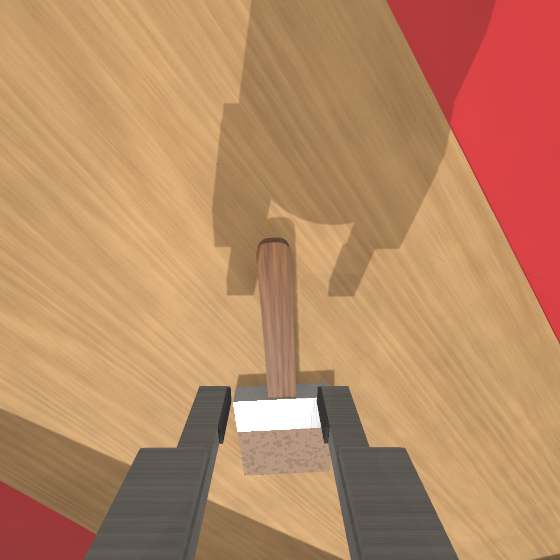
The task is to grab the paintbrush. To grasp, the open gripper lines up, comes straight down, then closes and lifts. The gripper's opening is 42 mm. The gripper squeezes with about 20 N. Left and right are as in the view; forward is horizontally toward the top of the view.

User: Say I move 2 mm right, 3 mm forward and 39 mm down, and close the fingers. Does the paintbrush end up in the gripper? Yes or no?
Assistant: Yes

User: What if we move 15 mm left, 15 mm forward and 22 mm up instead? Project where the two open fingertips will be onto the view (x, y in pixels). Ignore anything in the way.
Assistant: (182, 404) and (289, 404)

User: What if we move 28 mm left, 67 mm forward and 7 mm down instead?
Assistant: (157, 256) and (257, 257)

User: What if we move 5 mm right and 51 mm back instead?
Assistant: (245, 466) and (321, 466)
